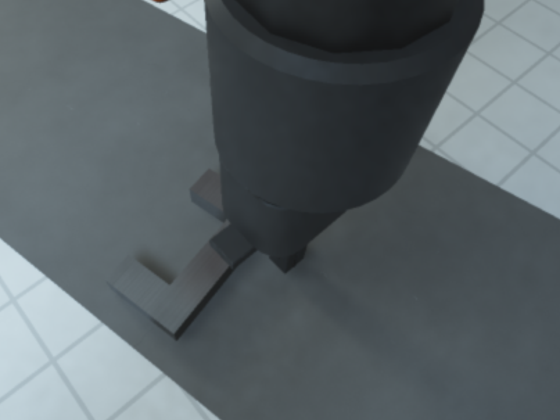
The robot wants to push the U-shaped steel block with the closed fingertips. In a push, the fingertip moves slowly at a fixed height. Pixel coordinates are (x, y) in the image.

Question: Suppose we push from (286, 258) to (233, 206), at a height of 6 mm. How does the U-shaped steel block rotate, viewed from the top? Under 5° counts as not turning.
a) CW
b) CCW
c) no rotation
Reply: b
